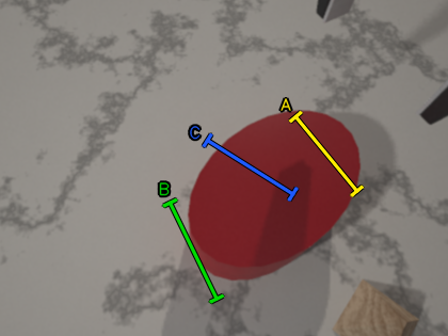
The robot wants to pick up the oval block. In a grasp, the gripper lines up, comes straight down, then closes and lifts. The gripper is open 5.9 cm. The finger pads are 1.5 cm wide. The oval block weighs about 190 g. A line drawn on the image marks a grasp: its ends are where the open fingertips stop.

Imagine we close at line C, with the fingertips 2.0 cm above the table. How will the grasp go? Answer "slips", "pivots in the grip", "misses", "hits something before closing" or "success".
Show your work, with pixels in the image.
Open fingertips: [207, 140] and [292, 194]
Way in: a finger hits the oval block at [295, 190].
Answer: hits something before closing
